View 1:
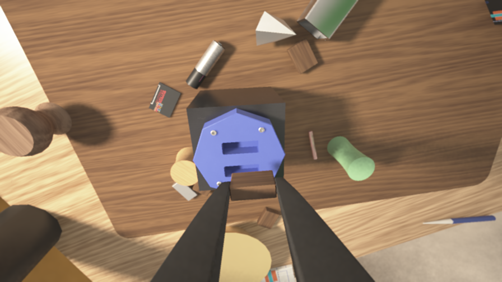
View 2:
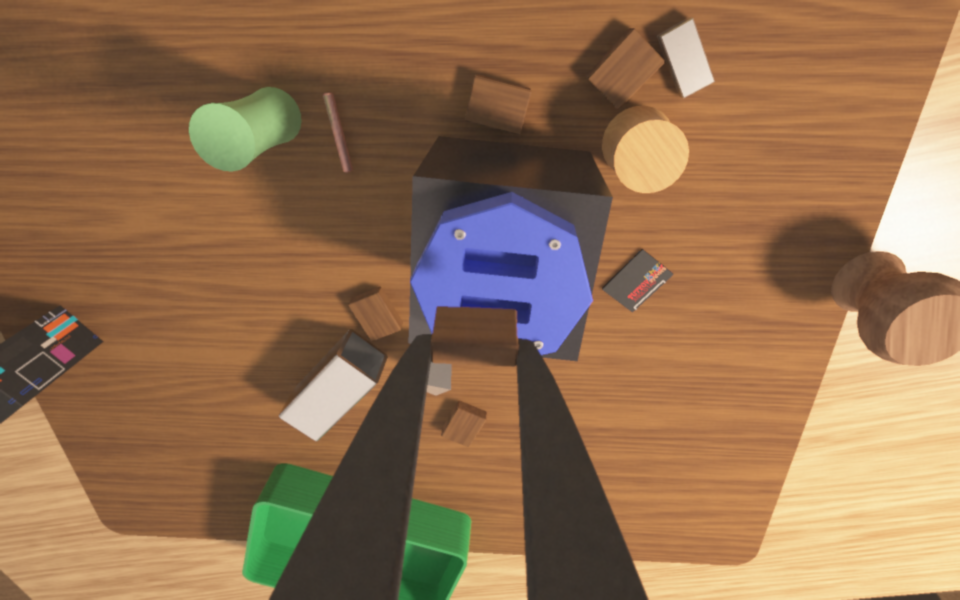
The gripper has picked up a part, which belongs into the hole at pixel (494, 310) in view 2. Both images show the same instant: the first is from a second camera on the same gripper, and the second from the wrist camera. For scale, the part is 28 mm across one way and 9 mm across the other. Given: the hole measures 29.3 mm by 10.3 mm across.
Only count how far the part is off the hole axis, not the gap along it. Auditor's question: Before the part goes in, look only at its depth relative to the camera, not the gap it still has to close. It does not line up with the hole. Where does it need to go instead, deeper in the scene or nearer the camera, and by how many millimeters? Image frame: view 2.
Deeper in the scene, 11 mm

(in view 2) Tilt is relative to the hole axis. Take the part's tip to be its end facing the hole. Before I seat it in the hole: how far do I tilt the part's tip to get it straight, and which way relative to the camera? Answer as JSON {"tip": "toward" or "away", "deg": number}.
{"tip": "away", "deg": 5.8}

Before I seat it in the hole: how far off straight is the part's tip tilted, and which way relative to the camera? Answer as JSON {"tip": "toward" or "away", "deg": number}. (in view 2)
{"tip": "toward", "deg": 5.8}

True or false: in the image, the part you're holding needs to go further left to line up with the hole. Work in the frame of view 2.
False

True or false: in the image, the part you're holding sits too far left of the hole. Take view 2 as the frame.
True

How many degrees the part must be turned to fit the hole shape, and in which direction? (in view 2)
2.3° clockwise

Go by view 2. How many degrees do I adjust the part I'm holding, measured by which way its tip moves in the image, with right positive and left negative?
3.0°
